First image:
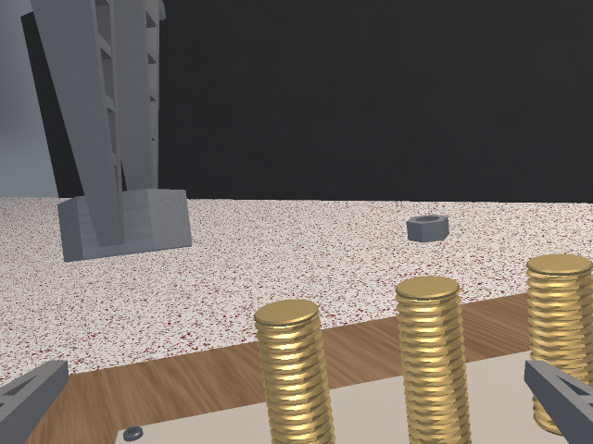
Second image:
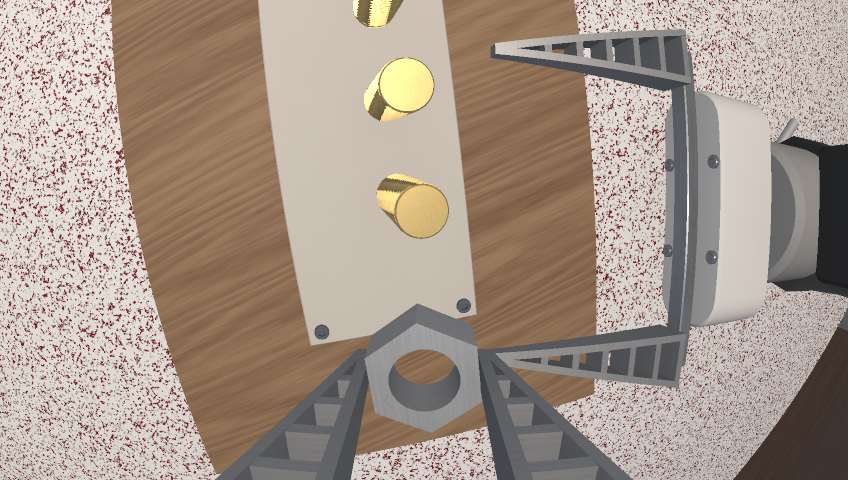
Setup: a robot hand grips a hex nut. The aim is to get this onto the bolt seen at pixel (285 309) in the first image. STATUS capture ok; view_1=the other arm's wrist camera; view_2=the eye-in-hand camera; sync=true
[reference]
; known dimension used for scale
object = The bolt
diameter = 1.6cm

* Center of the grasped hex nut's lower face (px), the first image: (129, 254)
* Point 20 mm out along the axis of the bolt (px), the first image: (274, 227)
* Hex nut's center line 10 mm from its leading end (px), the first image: (124, 212)
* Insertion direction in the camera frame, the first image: [0.13, 0.97, 0.20]
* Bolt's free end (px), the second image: (422, 211)
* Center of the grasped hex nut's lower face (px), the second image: (424, 356)
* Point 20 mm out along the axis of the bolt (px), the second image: (440, 223)
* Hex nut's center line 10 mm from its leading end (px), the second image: (424, 374)
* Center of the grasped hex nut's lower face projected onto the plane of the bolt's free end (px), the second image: (411, 330)
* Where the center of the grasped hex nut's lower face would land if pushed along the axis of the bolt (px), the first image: (142, 324)

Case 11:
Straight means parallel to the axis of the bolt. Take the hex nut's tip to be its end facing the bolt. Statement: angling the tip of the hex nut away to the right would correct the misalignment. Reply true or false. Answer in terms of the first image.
true

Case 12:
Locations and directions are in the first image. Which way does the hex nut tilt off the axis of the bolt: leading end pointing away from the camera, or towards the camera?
Towards

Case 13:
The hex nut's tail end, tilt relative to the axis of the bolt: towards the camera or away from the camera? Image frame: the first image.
Away

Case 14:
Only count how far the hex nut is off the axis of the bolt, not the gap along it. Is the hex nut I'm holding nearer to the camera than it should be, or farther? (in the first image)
It's farther than it should be.

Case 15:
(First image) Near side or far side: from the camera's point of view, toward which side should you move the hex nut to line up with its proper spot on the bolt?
Near side

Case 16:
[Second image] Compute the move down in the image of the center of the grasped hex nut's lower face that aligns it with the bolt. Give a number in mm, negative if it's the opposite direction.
-34.8
